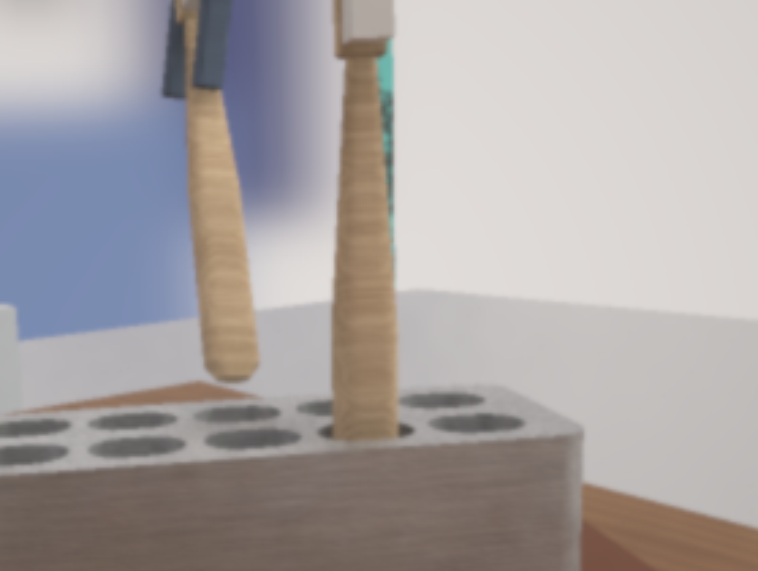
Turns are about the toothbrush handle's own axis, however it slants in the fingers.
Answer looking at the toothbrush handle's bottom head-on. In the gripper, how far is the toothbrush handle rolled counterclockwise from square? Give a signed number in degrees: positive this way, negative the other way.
2
